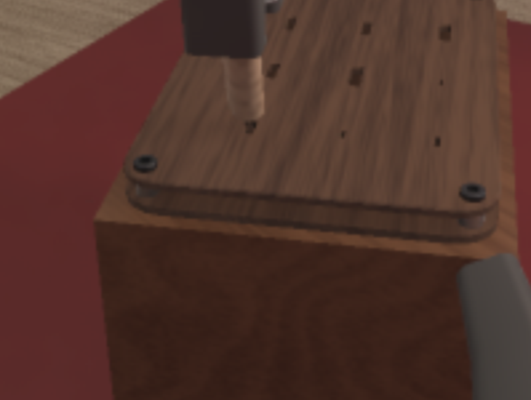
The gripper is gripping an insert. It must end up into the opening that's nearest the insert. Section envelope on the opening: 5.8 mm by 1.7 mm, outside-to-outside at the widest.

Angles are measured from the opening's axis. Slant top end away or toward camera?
away
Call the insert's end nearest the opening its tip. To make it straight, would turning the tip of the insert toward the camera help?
Yes
